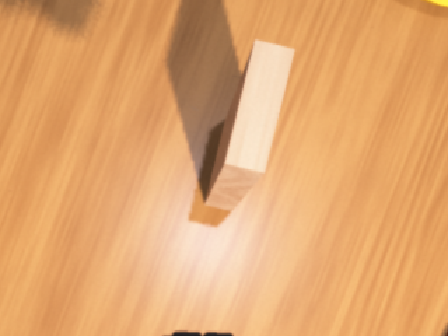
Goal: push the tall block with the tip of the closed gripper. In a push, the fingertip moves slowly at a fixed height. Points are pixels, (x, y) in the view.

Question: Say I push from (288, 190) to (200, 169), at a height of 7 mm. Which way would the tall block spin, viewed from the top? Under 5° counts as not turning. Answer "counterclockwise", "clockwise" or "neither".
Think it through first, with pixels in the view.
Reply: In the view, it goes mostly left.
The center of mass is at (241, 141). Projected to the push's height, it's at (230, 162).
The push's line passes below the center of mass.
Pushing left, below the center of mass, turns it clockwise.
Answer: clockwise
